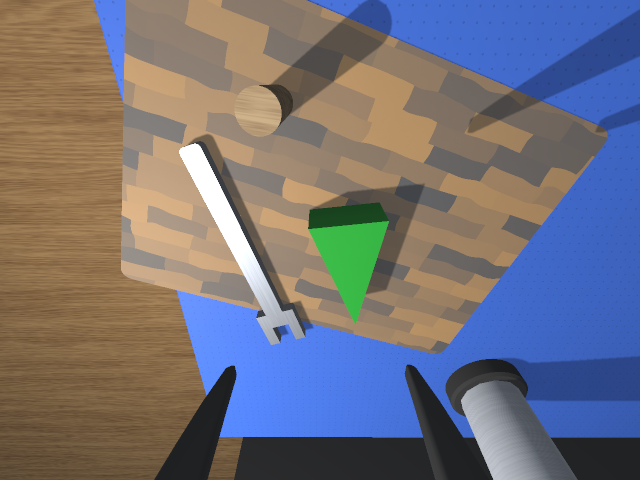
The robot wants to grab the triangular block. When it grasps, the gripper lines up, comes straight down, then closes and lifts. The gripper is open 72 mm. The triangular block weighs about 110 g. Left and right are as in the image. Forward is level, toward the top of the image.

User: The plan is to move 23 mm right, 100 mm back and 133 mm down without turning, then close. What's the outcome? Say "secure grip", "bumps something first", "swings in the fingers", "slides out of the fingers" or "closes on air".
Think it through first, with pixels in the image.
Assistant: Open fingertips: (306, 320) and (379, 320)
Their height above the table: 21 mm
Way in: clear.
Between the pads: nothing. They close 8 mm to the side of it.
Answer: closes on air

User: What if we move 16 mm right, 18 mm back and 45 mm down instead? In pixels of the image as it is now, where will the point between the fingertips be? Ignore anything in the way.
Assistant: (347, 324)

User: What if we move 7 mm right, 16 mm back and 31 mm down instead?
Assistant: (333, 340)
